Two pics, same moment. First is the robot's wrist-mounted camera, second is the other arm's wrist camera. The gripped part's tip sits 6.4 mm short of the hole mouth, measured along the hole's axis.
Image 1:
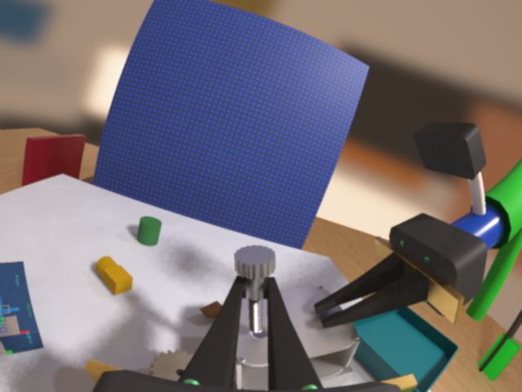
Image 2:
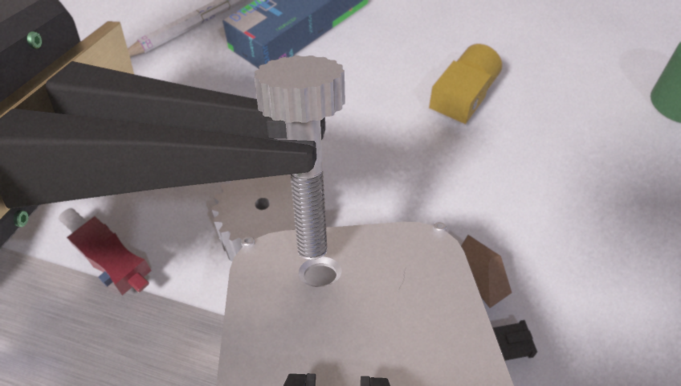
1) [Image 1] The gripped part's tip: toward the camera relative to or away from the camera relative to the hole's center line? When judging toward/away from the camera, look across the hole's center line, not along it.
Toward
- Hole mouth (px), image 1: (259, 332)
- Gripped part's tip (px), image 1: (256, 328)
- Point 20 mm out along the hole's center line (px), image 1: (261, 312)
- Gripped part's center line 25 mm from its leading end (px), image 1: (255, 302)
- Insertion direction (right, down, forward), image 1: [-0.04, 0.96, 0.28]
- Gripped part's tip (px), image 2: (312, 250)
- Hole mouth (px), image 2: (320, 271)
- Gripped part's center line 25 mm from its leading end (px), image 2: (307, 185)
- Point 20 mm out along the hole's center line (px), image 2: (316, 223)
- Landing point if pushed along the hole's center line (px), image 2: (313, 265)
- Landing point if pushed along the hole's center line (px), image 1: (255, 334)

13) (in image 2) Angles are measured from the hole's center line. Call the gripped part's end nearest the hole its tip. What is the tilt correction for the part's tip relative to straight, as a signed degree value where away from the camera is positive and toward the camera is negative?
+2.9°
